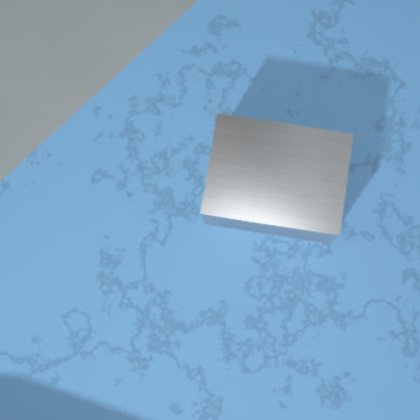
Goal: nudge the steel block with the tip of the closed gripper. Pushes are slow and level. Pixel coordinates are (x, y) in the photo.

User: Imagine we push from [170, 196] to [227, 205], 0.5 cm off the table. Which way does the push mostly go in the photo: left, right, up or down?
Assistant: right

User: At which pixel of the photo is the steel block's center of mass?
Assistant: [275, 181]

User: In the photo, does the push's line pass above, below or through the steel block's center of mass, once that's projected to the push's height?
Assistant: Below it

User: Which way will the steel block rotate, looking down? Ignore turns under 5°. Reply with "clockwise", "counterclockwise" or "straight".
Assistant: counterclockwise
